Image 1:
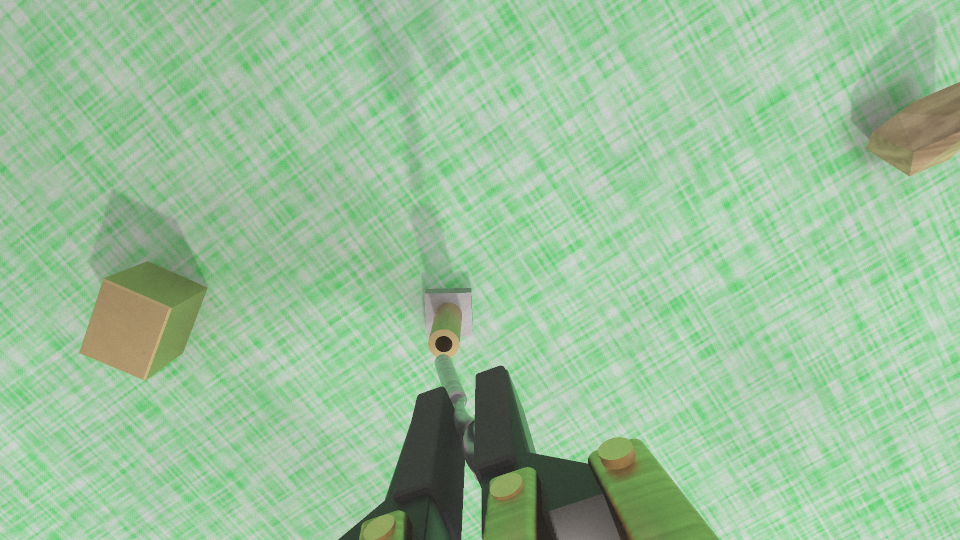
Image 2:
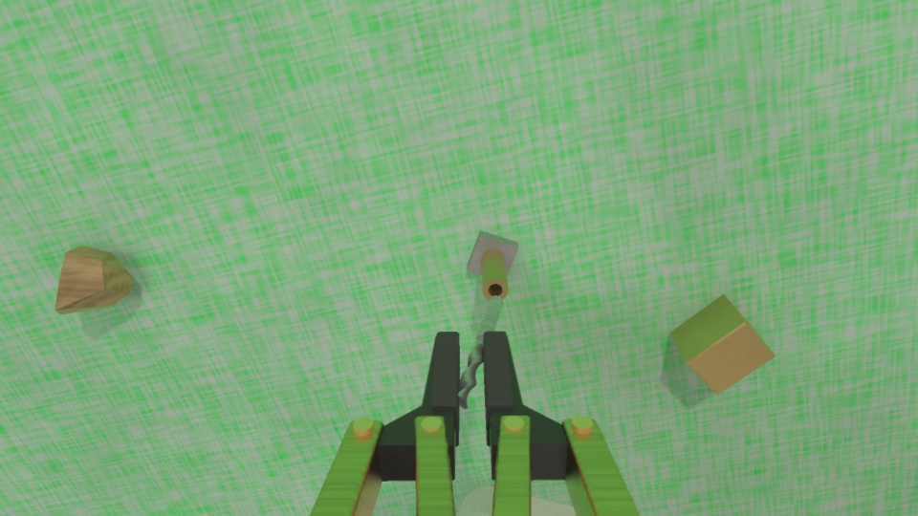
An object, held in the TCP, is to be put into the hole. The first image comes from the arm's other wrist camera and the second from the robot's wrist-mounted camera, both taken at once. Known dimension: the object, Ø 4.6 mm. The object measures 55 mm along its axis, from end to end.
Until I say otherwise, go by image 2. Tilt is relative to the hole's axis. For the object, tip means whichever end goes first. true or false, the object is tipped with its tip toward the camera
false

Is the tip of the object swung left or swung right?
It's swung right.

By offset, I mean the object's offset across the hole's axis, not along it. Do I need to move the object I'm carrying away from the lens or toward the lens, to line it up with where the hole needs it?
I need to move it away from the lens.

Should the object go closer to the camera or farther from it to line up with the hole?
Farther
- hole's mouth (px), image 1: (443, 344)
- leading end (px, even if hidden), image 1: (442, 361)
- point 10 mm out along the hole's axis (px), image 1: (441, 358)
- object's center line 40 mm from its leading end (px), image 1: (469, 435)
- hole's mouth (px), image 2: (495, 290)
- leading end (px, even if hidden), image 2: (496, 301)
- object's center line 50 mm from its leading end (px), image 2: (465, 390)
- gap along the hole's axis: 9.8 mm
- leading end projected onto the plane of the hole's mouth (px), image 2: (495, 287)
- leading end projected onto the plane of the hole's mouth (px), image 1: (445, 347)

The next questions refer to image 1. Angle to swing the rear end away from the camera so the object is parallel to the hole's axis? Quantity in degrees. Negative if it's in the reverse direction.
+5

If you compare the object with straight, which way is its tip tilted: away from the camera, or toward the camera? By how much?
Away from the camera, 5 degrees

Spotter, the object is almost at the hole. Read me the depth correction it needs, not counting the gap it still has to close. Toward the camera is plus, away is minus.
+0.9 mm

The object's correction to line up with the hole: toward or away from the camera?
Toward
